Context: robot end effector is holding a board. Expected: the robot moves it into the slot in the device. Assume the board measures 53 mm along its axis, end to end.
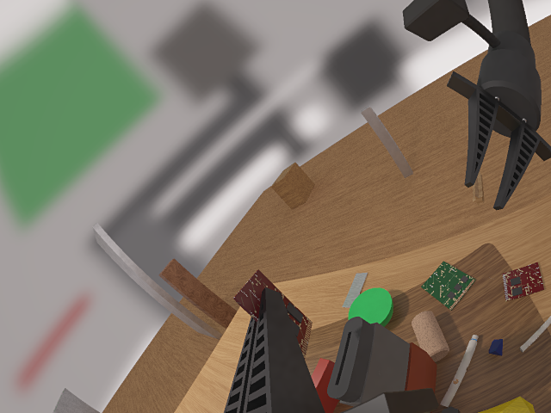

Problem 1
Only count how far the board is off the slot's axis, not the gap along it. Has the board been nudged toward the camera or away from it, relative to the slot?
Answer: Away from it
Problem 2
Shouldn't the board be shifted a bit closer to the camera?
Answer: Yes
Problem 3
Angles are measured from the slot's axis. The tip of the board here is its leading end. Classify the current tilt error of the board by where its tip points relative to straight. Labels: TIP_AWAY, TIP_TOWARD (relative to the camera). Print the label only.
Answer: TIP_TOWARD
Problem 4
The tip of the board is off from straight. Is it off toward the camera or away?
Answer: toward
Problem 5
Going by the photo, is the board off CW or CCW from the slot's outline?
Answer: It's off 27° CCW.
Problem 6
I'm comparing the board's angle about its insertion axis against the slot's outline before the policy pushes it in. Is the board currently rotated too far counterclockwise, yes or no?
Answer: Yes.
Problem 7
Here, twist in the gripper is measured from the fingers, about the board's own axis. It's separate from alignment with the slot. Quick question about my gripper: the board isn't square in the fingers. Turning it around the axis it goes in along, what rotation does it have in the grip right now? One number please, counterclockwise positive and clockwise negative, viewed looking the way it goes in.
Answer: 7°
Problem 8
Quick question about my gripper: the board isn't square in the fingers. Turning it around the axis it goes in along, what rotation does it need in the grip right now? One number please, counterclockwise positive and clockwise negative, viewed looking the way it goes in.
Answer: -7°
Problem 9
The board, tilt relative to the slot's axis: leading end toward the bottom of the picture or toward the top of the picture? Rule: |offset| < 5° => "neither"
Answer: Down
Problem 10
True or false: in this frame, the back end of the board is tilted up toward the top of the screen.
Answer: True
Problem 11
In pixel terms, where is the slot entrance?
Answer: (343, 357)
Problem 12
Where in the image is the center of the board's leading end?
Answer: (308, 340)
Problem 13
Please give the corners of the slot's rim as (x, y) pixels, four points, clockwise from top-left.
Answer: (348, 332), (351, 331), (338, 384), (335, 384)
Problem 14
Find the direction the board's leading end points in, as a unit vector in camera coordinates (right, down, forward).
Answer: [0.69, 0.72, -0.09]
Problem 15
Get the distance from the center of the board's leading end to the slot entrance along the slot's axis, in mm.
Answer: 29.7
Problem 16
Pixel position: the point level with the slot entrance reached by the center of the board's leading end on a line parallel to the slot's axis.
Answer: (339, 356)
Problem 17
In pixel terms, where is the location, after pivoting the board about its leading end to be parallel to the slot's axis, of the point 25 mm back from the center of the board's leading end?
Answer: (276, 322)
